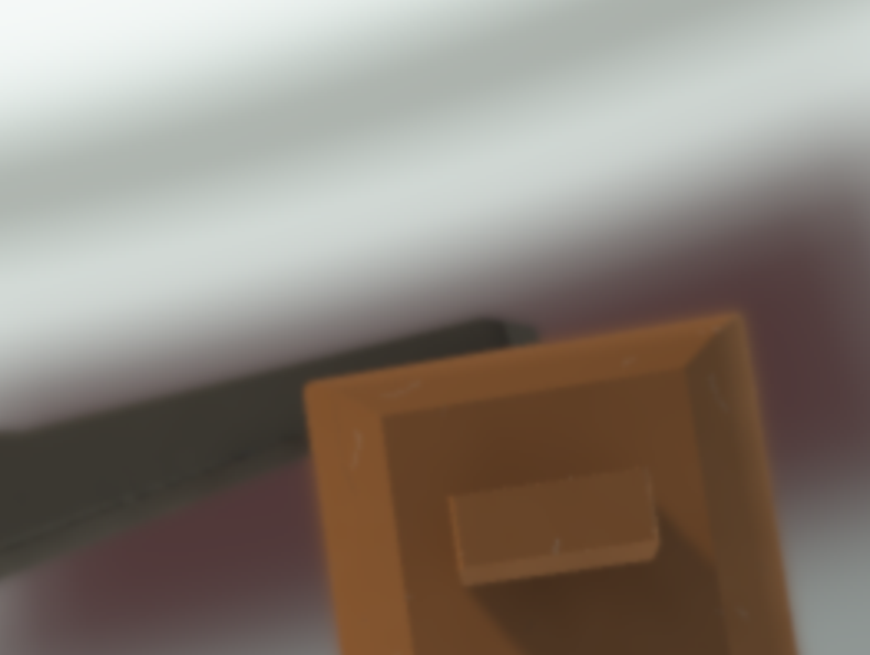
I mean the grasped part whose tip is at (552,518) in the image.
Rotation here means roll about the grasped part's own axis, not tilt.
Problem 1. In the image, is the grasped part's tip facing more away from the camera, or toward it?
toward
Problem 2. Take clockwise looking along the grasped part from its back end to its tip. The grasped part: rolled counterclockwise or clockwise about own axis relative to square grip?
counterclockwise
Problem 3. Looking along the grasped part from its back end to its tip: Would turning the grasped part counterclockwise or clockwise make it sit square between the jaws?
clockwise
